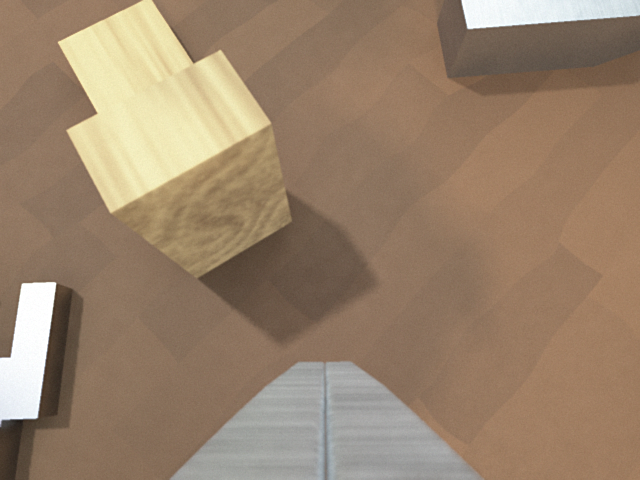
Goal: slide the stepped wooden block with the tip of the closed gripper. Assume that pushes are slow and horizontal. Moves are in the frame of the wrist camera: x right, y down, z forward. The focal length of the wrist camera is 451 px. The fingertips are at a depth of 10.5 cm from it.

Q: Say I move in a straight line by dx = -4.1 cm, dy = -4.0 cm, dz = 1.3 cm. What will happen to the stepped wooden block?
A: It slides, and turns clockwise by about 10° (seen from above).

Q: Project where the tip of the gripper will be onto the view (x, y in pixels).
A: [164, 211]
